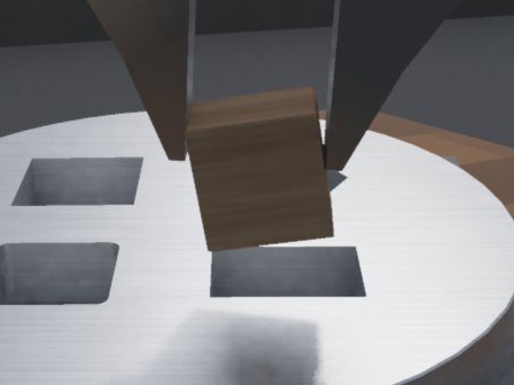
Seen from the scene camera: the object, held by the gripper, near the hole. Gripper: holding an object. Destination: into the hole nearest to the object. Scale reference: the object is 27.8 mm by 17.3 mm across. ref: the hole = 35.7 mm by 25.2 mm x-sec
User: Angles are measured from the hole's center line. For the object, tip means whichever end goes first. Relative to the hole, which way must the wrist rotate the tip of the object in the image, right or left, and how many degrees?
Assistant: Left, 8 degrees

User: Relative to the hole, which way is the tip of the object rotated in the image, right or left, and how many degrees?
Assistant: Right, 8 degrees

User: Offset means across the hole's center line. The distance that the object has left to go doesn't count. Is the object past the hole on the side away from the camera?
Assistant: No

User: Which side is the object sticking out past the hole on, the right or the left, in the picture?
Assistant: left

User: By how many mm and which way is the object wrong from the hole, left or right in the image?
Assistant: 3 mm left

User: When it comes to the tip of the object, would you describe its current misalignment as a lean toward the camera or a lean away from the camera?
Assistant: Away

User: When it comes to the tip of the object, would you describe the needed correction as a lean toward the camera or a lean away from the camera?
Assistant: Toward

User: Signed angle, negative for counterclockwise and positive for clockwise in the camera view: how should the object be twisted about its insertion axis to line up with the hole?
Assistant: -2°
